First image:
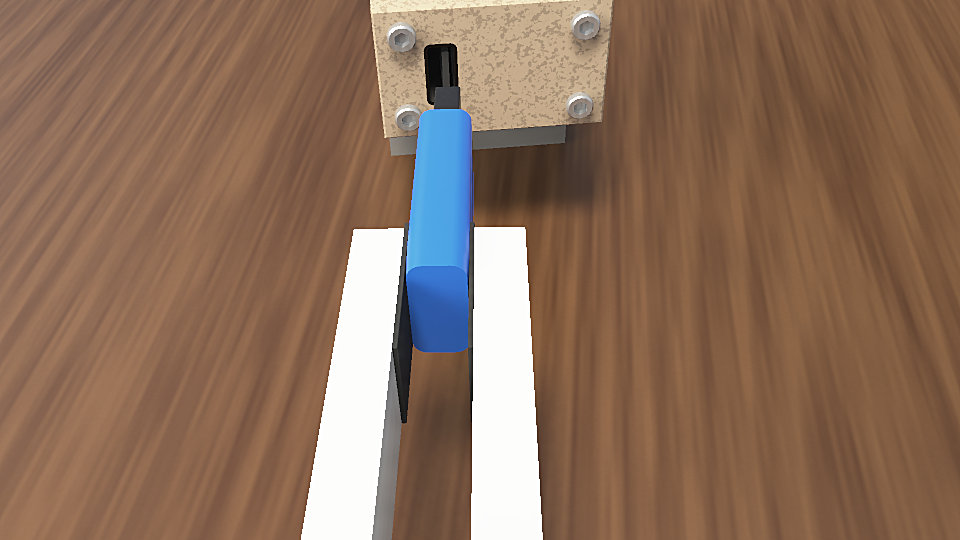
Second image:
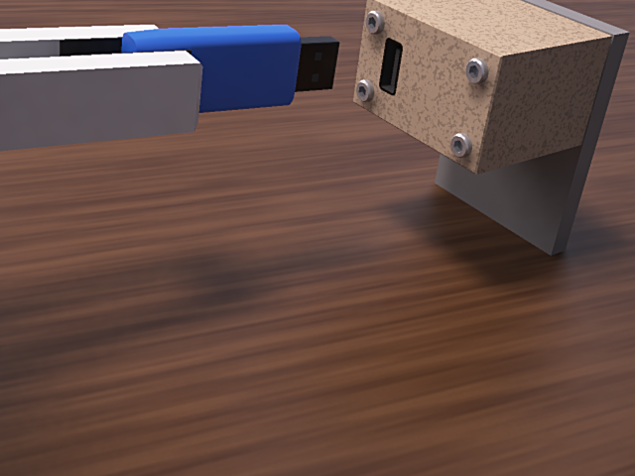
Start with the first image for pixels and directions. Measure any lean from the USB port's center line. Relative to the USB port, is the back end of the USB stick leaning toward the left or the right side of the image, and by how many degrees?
Toward the left side, 5.7 degrees
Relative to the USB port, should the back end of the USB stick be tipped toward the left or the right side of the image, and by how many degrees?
Toward the right side, 5.7 degrees
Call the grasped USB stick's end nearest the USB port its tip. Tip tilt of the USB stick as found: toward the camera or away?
As found, the tip is tilted 2.8° away from the camera.
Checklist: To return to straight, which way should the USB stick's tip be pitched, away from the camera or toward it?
The tip should be pitched 2.8° toward the camera.
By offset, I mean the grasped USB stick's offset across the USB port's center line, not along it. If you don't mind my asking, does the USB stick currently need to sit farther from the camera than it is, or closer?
farther
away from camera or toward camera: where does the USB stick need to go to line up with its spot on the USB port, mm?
away from camera, 3.8 mm
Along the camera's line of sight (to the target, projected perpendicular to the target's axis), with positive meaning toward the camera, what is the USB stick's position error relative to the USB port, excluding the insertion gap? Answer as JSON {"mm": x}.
{"mm": 3.8}
